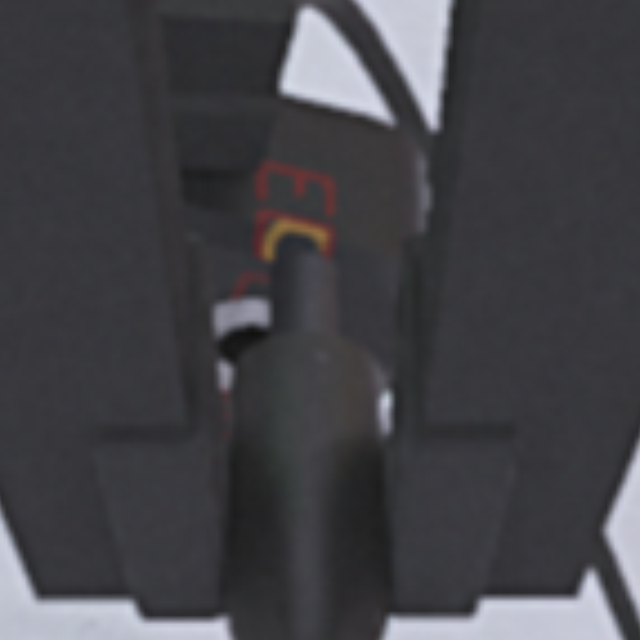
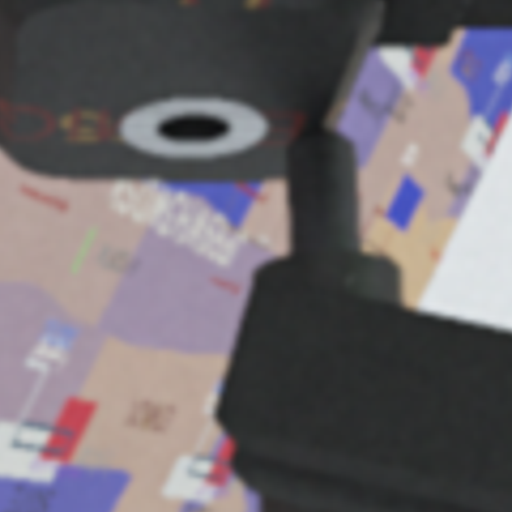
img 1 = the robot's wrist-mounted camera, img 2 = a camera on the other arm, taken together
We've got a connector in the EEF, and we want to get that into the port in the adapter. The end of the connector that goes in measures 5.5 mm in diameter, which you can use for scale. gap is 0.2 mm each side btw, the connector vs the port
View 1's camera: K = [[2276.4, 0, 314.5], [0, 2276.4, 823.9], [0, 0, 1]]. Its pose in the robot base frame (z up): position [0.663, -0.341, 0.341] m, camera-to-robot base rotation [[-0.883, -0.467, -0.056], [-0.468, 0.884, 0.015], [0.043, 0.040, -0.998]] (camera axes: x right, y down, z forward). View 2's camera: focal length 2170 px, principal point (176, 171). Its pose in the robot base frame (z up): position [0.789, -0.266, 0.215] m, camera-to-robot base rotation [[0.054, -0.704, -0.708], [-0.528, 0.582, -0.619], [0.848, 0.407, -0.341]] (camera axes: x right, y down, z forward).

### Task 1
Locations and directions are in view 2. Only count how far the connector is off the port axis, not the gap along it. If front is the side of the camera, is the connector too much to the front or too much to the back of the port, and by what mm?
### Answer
Too much to the back, 2.5 mm.
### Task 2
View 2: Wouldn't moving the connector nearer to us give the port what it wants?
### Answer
Yes
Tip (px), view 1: (305, 269)
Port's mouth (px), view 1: (252, 347)
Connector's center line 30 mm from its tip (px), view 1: (307, 596)
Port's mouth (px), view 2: (193, 128)
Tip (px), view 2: (320, 138)
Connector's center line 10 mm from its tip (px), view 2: (325, 262)
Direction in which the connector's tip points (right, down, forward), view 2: [-0.02, -0.93, 0.38]
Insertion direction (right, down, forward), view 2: [-0.02, -0.93, 0.38]
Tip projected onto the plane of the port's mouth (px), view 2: (320, 136)
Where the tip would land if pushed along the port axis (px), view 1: (305, 268)
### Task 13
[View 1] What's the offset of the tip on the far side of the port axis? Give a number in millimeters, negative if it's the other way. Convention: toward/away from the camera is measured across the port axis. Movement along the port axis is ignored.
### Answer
-9.0
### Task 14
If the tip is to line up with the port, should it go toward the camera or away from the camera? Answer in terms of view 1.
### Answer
Away
